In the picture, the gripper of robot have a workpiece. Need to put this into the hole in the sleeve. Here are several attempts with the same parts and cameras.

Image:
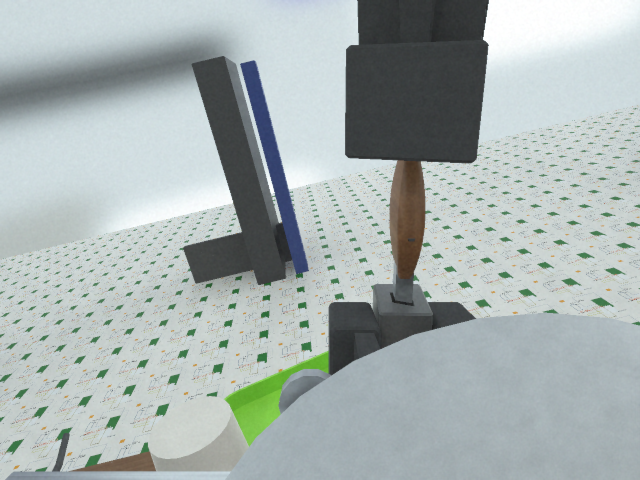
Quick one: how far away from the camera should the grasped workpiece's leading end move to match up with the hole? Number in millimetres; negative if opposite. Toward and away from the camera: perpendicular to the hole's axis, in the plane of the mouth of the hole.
0
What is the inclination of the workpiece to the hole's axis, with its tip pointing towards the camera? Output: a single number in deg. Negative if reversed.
0
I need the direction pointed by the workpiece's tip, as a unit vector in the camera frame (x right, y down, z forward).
[0.01, 0.95, 0.32]

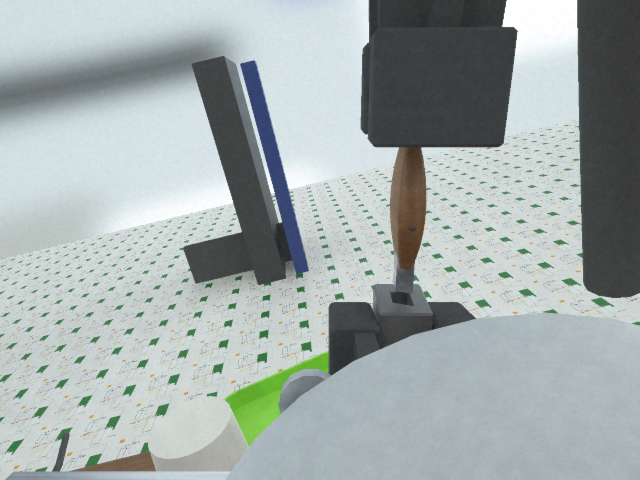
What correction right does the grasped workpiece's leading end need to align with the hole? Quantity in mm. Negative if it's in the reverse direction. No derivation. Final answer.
0
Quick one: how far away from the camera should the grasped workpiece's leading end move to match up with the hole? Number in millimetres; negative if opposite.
0
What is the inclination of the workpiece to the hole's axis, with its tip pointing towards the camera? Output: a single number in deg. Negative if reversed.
0
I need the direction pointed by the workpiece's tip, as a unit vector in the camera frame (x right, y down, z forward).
[0.00, 0.95, 0.32]

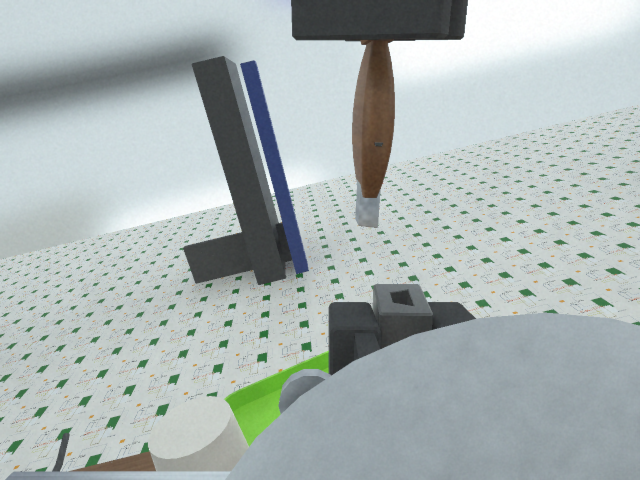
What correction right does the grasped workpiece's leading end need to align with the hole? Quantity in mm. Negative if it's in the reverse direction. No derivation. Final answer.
7
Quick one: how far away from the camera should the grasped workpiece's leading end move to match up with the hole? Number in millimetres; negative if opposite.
8
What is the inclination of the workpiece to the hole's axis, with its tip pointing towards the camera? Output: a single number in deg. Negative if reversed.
0
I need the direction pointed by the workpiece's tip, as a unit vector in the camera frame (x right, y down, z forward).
[-0.03, 0.95, 0.32]

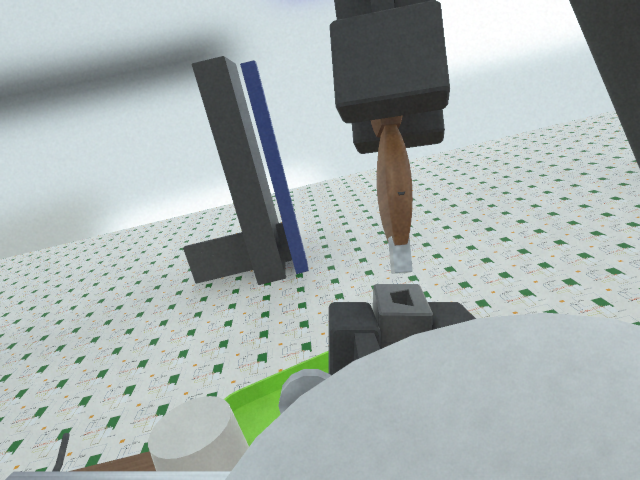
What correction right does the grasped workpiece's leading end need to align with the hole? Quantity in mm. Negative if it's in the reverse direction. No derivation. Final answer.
0
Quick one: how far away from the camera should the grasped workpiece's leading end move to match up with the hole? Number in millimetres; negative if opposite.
1
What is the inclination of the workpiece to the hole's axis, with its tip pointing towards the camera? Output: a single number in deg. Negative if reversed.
25
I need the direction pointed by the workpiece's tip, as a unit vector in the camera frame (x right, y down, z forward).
[0.07, 0.99, -0.12]

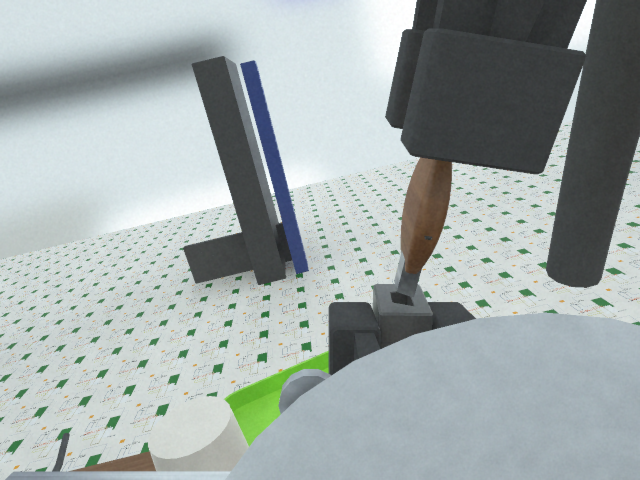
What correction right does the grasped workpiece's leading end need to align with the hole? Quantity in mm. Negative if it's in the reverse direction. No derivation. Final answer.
0
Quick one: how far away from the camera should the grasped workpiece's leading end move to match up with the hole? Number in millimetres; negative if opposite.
1
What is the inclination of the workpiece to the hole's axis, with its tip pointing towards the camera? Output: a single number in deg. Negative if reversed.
-5
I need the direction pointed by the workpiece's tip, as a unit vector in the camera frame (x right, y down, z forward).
[-0.14, 0.89, 0.43]

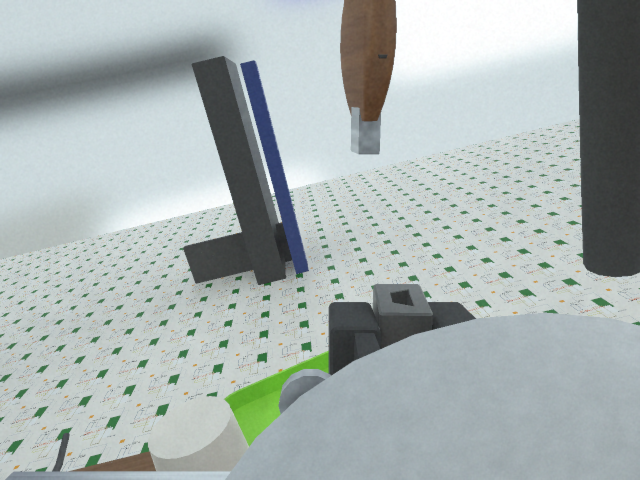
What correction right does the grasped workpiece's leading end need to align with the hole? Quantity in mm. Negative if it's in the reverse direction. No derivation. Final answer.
8
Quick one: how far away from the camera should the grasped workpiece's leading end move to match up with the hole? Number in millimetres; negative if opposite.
8
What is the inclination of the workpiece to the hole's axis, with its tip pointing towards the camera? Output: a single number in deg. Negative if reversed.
0
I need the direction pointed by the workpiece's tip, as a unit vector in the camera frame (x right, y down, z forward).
[0.00, 0.95, 0.32]

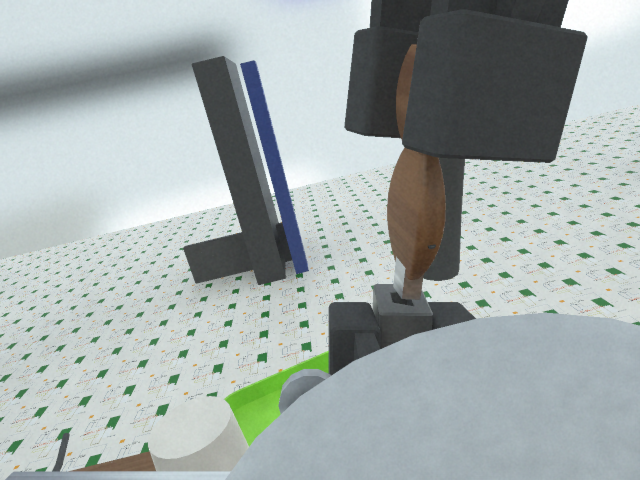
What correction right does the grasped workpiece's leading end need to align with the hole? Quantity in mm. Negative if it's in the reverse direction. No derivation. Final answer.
-1
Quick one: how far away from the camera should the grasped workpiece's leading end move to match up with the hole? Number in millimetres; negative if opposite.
3
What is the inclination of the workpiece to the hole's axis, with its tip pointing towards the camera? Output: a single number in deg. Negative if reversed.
-12
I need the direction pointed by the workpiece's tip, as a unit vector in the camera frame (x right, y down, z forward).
[0.00, 0.86, 0.52]
